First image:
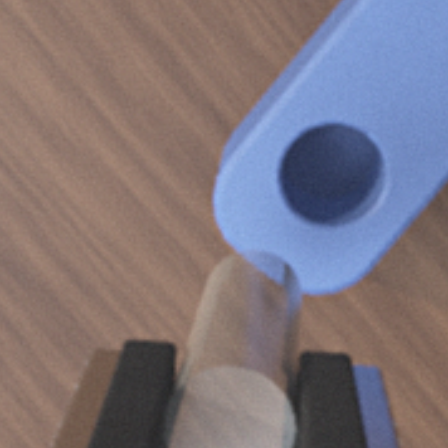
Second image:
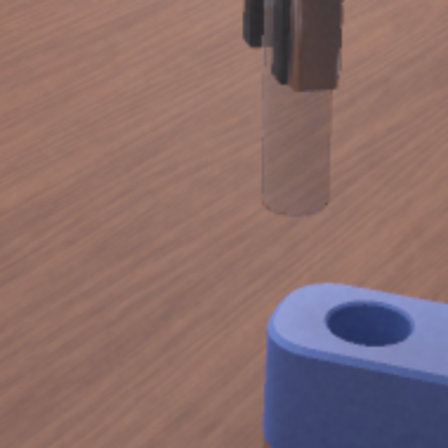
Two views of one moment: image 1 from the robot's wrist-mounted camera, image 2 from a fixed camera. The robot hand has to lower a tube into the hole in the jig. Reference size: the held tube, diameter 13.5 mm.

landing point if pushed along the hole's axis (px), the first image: [256, 249]
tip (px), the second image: [294, 204]
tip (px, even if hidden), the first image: [254, 294]
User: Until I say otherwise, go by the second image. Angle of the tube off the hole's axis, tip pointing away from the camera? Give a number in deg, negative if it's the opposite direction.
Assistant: -2
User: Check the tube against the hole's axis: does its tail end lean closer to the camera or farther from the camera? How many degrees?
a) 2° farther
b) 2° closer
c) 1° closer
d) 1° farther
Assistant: a
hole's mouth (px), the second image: [369, 322]
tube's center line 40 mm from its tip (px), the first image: [230, 420]
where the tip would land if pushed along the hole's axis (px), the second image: [290, 302]
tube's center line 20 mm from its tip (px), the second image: [296, 108]
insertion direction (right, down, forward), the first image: [-0.05, -0.21, 0.98]
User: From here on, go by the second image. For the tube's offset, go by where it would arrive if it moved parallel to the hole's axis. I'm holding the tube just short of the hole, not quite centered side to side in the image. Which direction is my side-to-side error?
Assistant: Leftward.
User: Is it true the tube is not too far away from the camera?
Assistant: No
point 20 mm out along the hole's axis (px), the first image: [341, 208]
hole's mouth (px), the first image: [333, 176]
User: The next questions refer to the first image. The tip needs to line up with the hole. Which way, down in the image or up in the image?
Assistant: up
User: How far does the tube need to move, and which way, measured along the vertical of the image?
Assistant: 11.8 mm toward the top
